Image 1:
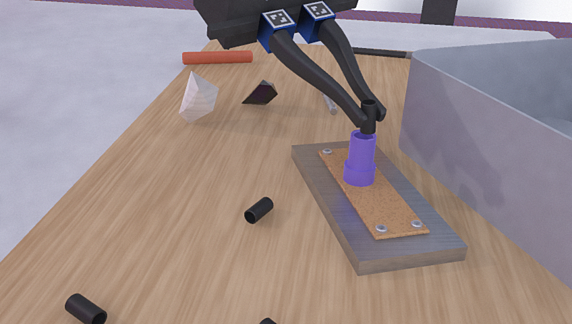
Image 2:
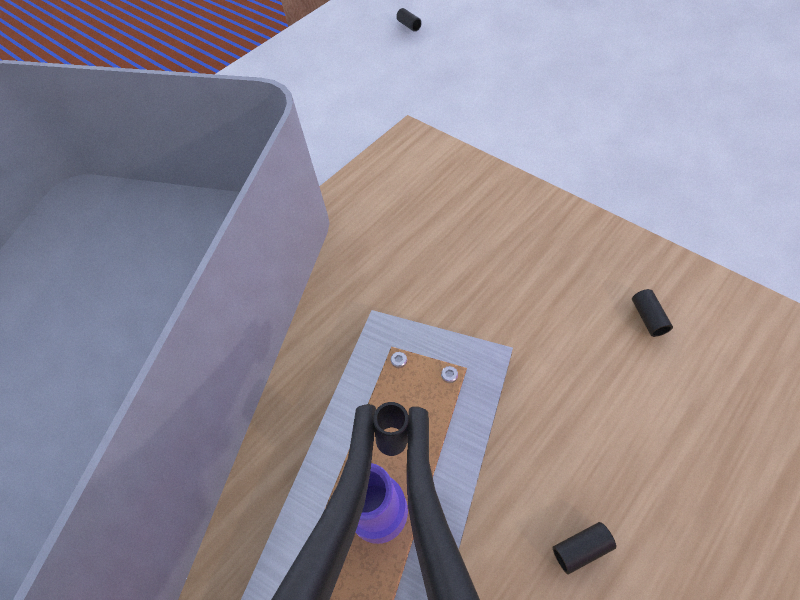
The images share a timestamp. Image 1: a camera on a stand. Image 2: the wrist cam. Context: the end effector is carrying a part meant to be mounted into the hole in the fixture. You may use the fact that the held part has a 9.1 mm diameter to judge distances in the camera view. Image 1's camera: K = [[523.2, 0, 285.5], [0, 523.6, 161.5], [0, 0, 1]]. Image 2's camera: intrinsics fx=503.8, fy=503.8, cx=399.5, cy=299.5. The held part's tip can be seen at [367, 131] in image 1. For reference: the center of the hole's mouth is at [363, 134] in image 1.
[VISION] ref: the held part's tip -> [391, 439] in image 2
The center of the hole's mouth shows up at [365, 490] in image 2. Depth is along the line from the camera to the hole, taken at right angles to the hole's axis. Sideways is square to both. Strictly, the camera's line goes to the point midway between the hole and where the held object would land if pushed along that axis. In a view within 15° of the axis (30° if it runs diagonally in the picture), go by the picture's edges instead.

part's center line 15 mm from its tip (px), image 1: [368, 107]
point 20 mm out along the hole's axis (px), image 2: [354, 472]
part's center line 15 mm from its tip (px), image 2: [391, 422]
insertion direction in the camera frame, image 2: [0.09, 0.54, 0.83]
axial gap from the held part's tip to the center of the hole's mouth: 9 mm
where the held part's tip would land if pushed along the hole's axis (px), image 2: [394, 449]
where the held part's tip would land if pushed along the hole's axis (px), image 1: [366, 144]

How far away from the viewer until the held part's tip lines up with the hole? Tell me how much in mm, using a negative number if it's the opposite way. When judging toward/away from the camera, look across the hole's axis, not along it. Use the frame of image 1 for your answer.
14

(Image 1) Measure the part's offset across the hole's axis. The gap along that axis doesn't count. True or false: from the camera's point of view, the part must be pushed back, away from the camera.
True

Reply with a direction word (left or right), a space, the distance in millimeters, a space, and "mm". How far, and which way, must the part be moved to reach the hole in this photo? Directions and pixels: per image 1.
left 2 mm

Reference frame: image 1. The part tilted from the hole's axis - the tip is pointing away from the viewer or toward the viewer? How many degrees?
away, 3°

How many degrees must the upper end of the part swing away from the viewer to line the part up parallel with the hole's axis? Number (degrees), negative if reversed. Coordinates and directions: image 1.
3

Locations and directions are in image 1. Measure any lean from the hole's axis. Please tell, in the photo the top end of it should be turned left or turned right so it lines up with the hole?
right
